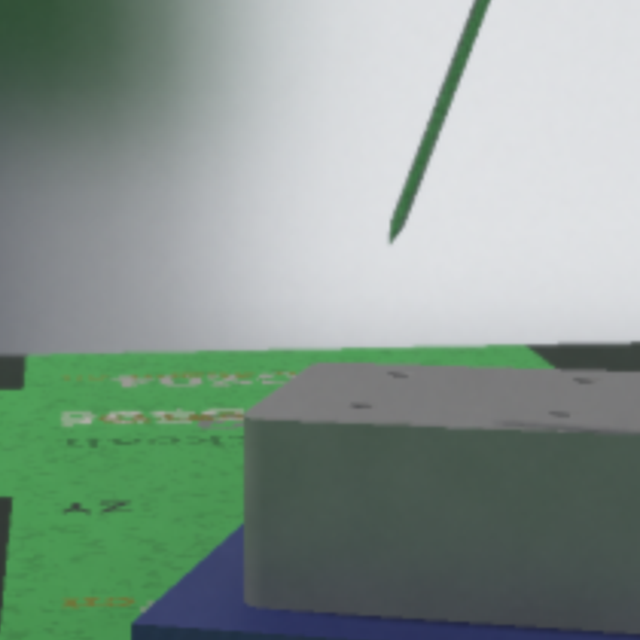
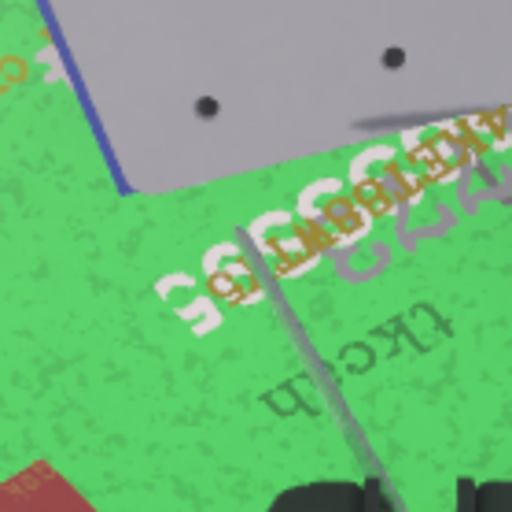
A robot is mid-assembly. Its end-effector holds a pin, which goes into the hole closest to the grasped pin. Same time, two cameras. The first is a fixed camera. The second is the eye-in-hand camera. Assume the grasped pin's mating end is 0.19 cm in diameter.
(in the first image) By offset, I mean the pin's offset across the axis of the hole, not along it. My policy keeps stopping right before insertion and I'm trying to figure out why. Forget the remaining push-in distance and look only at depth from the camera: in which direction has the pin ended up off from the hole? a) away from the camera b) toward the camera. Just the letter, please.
b
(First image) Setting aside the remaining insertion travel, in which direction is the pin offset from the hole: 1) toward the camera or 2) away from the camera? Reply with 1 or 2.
1
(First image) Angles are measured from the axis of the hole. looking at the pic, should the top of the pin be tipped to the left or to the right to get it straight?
left
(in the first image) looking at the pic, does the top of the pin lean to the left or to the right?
right
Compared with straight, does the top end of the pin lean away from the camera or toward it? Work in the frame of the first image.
toward
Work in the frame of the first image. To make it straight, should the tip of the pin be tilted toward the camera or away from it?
The tip should be tilted 10° toward the camera.
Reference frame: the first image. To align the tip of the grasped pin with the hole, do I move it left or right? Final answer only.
left
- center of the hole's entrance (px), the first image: [364, 405]
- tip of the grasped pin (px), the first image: [389, 245]
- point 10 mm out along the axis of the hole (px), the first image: [365, 325]
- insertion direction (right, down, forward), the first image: [0.02, 0.97, 0.23]
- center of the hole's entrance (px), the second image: [207, 108]
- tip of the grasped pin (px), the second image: [235, 225]
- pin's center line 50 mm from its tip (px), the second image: [390, 500]
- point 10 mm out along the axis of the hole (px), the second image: [197, 146]
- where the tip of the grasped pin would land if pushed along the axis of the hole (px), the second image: [253, 141]
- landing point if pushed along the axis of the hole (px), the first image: [387, 415]
